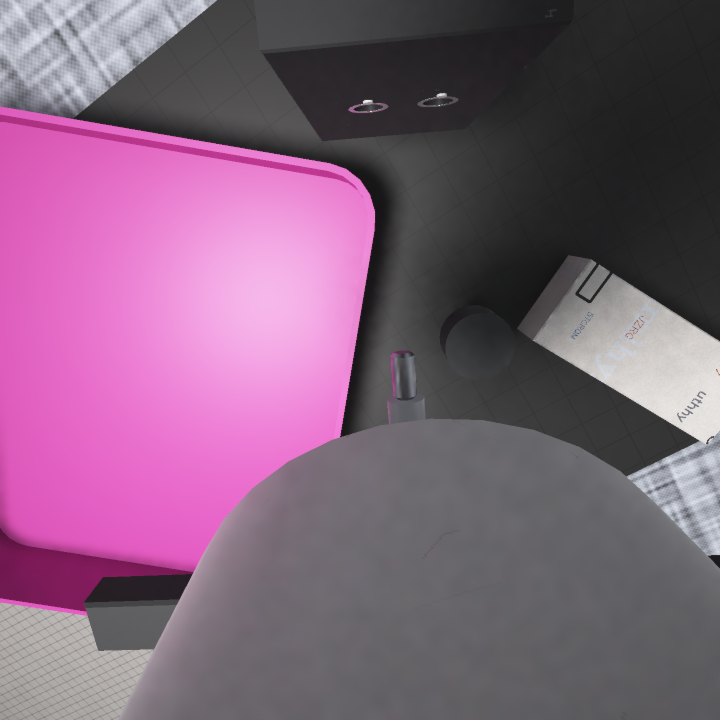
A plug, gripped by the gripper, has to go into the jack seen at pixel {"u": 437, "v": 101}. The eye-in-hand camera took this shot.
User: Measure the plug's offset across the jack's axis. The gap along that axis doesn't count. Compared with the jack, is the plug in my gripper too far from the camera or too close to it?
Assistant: It's too close to the camera.

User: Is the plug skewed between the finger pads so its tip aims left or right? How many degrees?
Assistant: left, 1°

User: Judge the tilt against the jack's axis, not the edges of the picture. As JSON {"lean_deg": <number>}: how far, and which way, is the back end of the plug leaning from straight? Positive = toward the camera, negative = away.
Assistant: {"lean_deg": 4}

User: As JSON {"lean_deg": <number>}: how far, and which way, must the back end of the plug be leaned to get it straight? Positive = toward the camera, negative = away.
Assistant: {"lean_deg": -4}

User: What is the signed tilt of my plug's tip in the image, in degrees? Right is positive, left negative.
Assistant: -2°

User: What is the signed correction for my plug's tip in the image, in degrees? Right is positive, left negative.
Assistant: 2°

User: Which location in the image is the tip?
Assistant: (402,352)

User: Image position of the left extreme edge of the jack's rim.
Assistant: (422,103)

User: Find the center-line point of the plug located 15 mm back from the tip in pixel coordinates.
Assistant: (406,414)

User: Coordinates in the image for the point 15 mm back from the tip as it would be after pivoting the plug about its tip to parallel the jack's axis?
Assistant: (405,412)

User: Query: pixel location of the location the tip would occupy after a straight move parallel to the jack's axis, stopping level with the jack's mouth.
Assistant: (390,98)
